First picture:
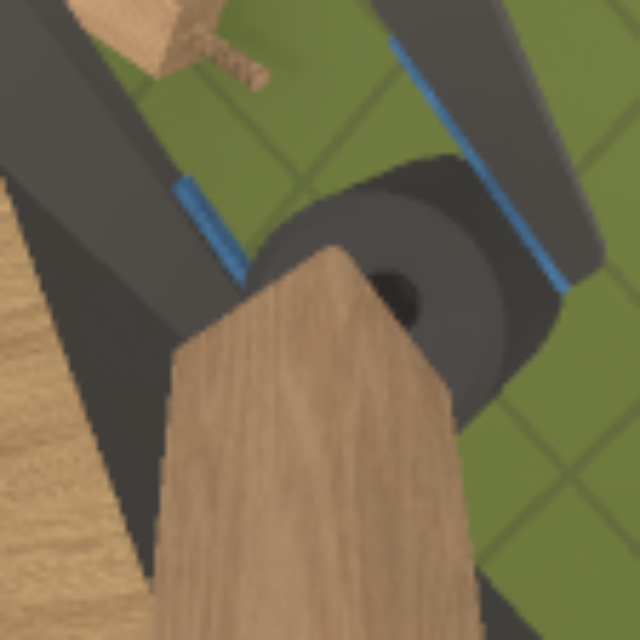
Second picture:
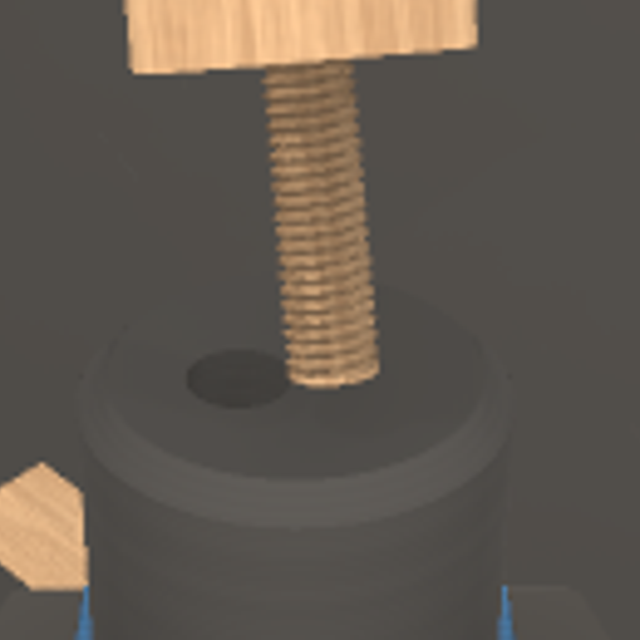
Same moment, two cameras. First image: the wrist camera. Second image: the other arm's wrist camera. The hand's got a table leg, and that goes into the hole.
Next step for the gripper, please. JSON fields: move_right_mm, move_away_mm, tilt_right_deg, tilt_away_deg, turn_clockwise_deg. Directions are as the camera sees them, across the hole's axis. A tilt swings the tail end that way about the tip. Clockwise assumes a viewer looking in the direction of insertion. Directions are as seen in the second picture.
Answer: {"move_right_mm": -6.2, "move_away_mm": 4.6, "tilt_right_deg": 5, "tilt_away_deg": -18, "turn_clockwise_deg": 0}
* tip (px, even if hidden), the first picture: (310, 302)
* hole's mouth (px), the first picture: (388, 303)
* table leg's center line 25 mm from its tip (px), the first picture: (312, 390)
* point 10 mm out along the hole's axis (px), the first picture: (368, 317)
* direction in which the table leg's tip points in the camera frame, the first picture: [-0.01, -0.36, 0.93]
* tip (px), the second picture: (334, 374)
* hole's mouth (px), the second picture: (239, 378)
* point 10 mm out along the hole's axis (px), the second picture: (237, 248)
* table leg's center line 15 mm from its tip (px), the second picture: (314, 144)
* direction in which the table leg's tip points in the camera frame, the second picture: [0.09, 0.98, 0.17]
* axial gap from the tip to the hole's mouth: 3.4 mm
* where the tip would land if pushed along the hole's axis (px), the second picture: (333, 417)
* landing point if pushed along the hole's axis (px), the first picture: (317, 297)
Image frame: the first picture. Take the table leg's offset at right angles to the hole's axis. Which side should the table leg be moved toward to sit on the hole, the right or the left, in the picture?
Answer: right
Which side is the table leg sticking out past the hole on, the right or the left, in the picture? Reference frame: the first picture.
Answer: left
